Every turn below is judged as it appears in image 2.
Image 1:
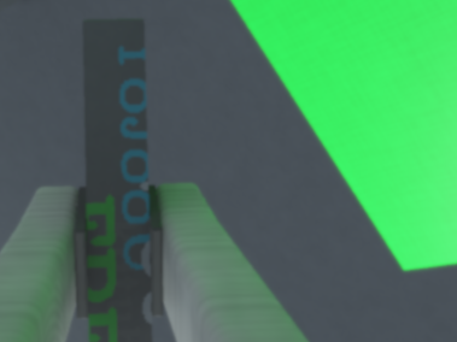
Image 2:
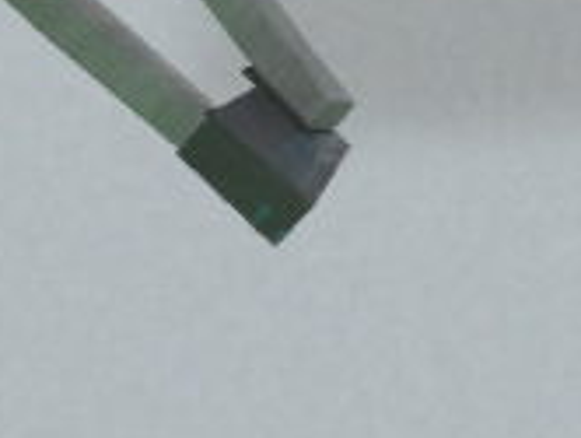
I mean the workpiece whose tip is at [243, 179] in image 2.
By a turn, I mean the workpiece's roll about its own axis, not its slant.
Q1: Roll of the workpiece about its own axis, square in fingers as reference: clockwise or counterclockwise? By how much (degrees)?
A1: 0°
